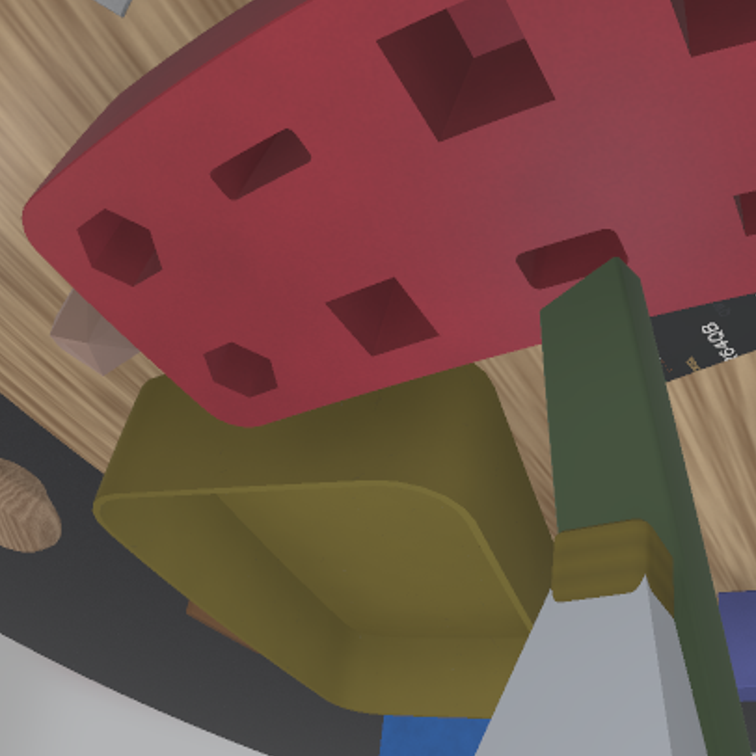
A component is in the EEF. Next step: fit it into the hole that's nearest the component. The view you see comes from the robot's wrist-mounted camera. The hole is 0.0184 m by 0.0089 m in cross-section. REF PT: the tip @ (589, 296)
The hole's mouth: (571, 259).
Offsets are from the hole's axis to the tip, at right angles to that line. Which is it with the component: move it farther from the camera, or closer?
Move it farther from the camera, 1.8 mm.
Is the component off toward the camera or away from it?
toward
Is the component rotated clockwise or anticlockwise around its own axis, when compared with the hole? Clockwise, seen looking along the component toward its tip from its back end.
Anticlockwise
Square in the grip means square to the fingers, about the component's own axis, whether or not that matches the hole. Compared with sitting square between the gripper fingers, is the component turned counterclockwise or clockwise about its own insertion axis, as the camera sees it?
Counterclockwise
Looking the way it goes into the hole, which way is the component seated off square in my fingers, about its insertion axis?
Counterclockwise
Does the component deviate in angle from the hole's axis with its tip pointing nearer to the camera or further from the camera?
Further
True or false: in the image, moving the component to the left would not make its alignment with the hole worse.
True
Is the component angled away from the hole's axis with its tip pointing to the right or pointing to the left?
Left
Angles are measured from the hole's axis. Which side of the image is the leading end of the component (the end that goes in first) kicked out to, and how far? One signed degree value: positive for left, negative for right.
8°
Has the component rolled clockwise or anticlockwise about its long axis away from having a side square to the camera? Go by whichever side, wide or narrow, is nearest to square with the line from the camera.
Anticlockwise
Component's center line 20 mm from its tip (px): (602, 381)
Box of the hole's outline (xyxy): [512, 226, 631, 291]
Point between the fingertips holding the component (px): (644, 582)
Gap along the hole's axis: 10.6 mm
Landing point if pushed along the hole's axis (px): (592, 253)
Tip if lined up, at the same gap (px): (567, 302)
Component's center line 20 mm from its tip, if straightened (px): (582, 392)
